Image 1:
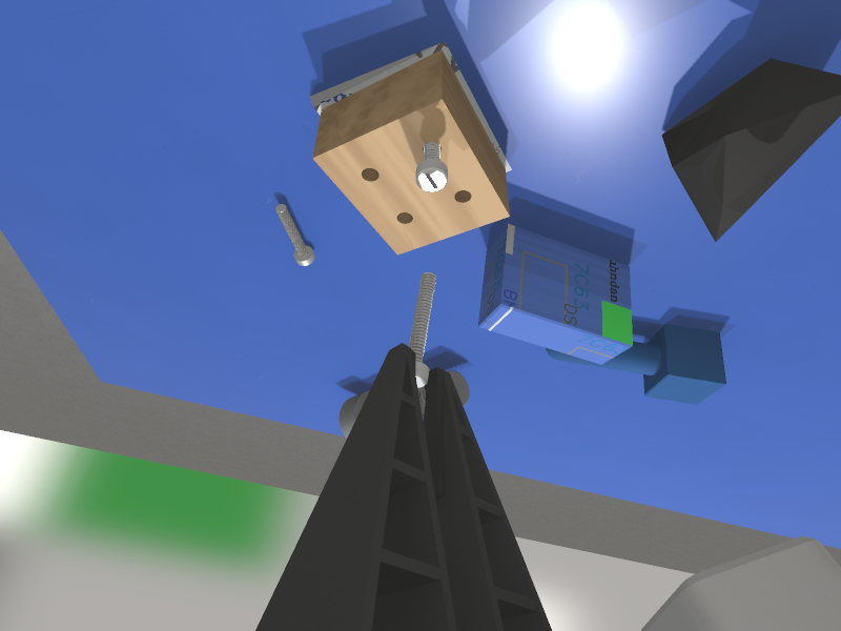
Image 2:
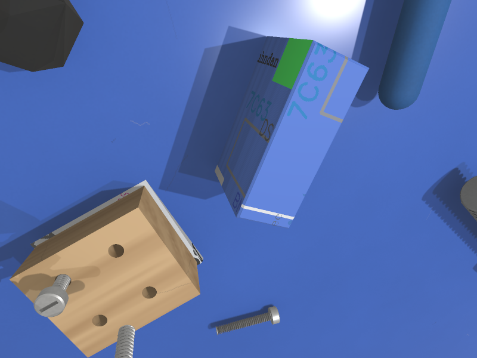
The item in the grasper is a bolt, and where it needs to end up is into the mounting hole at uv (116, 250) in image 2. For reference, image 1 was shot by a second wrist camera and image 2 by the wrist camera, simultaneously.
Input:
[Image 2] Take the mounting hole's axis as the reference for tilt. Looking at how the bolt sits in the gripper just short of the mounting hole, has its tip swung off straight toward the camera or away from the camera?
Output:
Its tip has swung 7° toward the camera.

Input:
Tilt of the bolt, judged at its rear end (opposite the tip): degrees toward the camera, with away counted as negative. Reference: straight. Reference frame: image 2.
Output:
-7°

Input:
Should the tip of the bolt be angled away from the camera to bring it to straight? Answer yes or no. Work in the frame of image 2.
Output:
yes

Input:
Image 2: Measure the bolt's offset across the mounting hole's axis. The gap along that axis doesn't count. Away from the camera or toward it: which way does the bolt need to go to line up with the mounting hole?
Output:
toward

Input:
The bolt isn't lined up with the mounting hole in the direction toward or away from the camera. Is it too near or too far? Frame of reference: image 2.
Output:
Too far

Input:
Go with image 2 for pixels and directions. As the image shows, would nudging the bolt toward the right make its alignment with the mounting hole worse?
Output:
Yes

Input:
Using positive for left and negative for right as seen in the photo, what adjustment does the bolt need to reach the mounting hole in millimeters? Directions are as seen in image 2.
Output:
+7.9 mm
